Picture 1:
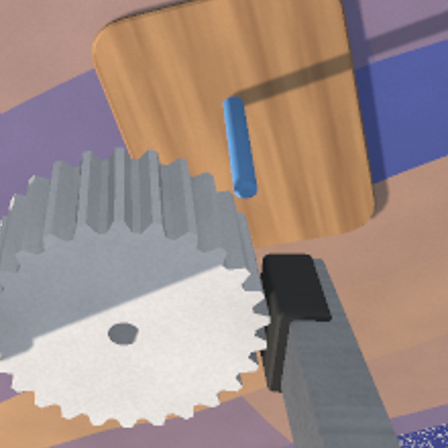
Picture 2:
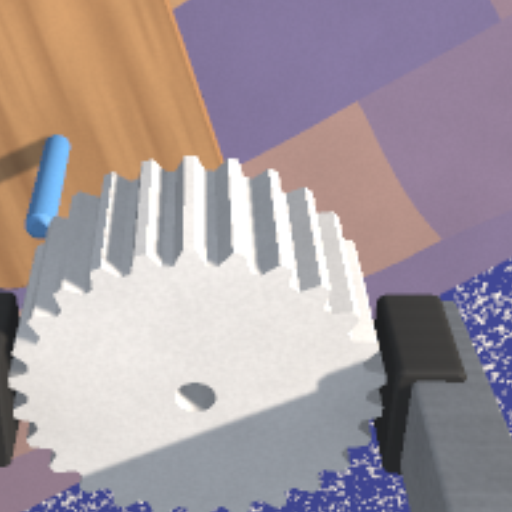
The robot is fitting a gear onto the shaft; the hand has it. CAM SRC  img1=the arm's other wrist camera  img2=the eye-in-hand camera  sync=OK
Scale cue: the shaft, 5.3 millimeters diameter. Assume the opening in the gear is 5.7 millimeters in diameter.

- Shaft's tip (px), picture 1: (246, 193)
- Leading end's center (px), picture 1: (123, 252)
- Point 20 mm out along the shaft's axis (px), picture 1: (256, 263)
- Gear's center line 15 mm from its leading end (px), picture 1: (123, 307)
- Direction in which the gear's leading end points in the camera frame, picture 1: [0.04, -0.48, 0.88]
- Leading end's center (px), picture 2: (195, 292)
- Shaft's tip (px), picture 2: (39, 229)
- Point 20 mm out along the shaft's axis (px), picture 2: (24, 296)
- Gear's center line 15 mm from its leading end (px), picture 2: (195, 363)
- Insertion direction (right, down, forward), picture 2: [0.00, -0.37, 0.93]
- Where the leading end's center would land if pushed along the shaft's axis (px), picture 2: (191, 229)
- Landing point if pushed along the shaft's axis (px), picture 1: (126, 188)

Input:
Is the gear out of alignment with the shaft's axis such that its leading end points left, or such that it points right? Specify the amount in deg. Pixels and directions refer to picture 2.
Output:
1.4° right

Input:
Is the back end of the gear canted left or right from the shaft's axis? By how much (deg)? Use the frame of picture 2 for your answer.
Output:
1.4° left

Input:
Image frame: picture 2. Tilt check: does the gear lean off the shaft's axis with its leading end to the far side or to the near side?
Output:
Near side

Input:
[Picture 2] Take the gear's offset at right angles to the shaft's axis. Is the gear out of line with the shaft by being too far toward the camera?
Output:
Yes
